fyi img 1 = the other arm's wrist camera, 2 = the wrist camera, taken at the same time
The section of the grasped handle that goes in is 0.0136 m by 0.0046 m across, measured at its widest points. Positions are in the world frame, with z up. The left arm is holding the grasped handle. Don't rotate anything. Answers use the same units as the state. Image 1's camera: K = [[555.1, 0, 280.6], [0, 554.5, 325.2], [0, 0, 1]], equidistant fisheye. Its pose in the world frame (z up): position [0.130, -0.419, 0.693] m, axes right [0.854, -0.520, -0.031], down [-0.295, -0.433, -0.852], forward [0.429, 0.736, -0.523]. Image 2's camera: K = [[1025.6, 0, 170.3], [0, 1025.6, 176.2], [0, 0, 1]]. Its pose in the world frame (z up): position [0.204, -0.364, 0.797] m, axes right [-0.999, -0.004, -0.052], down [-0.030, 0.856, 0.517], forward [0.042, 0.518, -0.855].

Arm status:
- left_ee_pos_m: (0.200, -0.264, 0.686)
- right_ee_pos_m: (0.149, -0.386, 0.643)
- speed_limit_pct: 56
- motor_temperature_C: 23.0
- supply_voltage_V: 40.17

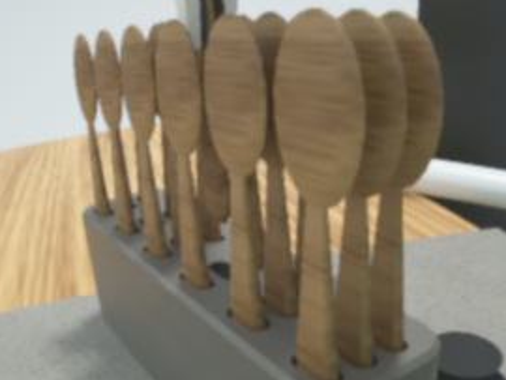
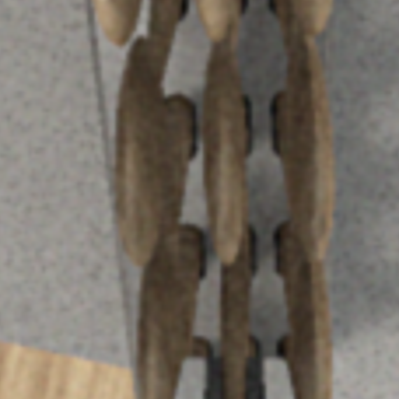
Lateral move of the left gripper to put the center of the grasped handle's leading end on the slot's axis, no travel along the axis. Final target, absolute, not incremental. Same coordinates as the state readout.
(0.200, -0.265, 0.686)
